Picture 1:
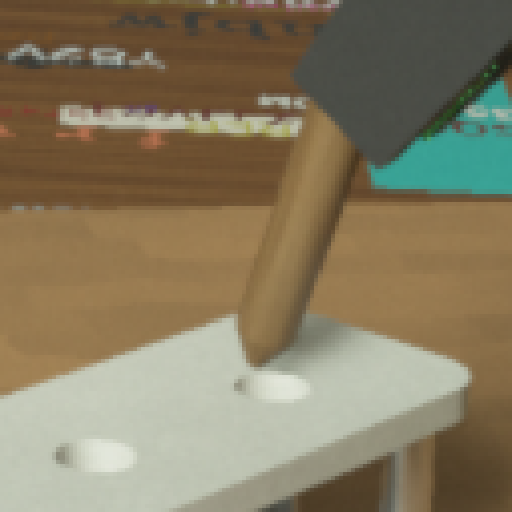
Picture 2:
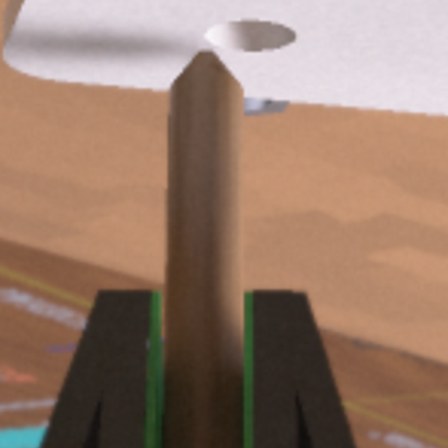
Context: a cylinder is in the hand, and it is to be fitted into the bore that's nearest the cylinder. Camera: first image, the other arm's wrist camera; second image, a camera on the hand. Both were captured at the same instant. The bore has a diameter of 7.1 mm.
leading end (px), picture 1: (254, 363)
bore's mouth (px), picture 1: (272, 387)
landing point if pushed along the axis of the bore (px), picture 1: (254, 367)
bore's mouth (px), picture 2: (251, 36)
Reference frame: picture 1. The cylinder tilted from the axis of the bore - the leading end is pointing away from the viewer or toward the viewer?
away
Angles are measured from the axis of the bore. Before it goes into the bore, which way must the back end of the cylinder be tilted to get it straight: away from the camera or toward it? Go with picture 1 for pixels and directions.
The back end must be tilted 8° away from the camera.
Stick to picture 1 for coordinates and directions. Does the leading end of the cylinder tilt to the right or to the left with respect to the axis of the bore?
left
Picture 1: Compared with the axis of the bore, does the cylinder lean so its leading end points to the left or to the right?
left
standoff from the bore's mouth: 0 mm
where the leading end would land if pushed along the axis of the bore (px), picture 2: (206, 51)
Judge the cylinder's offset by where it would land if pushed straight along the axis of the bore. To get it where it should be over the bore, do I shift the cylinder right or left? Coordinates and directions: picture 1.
right
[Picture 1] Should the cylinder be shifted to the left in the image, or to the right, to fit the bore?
It should be shifted to the right.
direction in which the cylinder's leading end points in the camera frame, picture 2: [-0.01, -0.87, 0.49]
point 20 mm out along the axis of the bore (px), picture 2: (249, 285)
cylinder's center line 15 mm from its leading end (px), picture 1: (303, 221)
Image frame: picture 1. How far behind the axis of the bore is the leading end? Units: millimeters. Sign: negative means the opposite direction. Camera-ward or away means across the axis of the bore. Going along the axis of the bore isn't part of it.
+5
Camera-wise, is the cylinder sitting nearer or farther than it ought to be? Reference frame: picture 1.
farther
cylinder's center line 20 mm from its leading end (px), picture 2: (204, 271)
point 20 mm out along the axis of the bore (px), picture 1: (280, 170)
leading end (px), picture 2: (206, 55)
